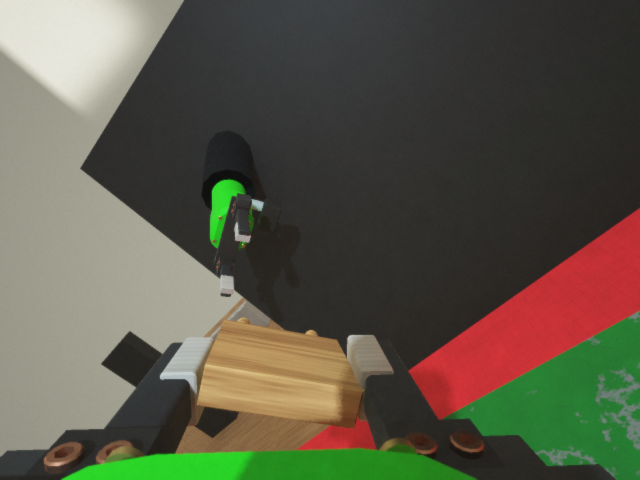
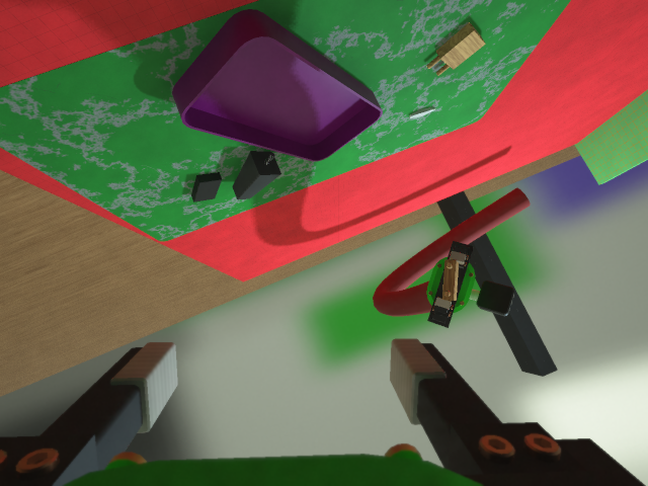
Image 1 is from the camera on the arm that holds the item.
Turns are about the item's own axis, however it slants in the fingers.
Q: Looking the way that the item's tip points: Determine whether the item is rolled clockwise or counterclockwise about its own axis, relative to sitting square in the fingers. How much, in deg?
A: clockwise, 13°
